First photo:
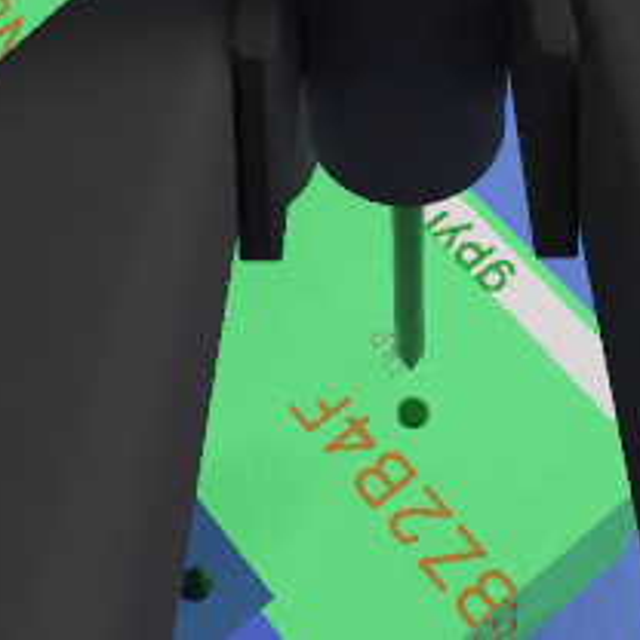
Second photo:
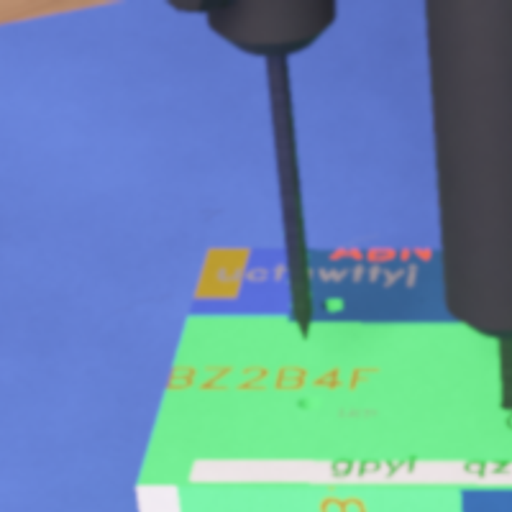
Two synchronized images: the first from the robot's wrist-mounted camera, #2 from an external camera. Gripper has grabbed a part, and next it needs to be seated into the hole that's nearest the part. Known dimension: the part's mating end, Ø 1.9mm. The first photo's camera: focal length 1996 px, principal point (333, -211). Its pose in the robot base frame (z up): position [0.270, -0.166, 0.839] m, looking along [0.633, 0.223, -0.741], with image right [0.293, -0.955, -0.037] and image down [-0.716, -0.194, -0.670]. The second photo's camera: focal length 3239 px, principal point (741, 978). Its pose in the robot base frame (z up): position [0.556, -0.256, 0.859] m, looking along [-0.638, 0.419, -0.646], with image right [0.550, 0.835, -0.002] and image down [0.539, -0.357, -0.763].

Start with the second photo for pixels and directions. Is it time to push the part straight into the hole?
Yes. It's lined up and straight, so slide it straight in.
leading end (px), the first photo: (410, 368)
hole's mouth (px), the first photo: (412, 412)
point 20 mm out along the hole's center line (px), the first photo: (410, 264)
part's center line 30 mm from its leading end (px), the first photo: (405, 113)
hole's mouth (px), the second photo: (310, 403)
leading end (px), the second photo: (305, 340)
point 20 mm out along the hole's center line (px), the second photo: (289, 195)
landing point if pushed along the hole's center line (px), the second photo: (311, 403)
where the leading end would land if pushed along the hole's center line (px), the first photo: (411, 411)
